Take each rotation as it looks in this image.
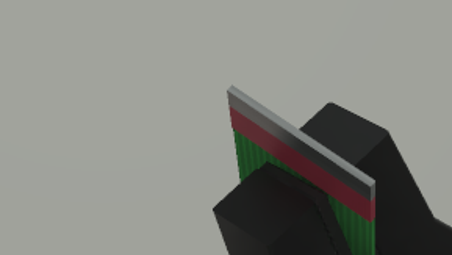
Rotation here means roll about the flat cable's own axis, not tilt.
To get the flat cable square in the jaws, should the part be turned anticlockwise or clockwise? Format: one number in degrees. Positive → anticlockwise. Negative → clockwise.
-5.5
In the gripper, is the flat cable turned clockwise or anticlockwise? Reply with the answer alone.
anticlockwise
